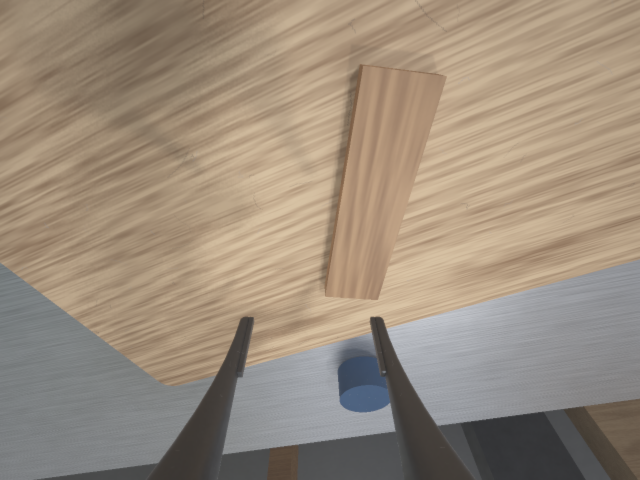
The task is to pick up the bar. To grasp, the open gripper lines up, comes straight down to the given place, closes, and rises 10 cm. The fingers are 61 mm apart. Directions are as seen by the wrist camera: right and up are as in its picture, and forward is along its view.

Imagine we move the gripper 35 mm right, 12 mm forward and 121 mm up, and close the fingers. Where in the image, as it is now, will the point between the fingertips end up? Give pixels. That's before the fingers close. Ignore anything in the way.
(374, 101)

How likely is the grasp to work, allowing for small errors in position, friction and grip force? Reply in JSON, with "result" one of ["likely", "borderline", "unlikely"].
{"result": "unlikely"}

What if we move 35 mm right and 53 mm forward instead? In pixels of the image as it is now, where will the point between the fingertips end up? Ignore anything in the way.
(363, 298)

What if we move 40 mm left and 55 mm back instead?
(190, 362)

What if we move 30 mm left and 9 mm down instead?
(255, 335)

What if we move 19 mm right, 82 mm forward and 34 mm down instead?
(338, 334)
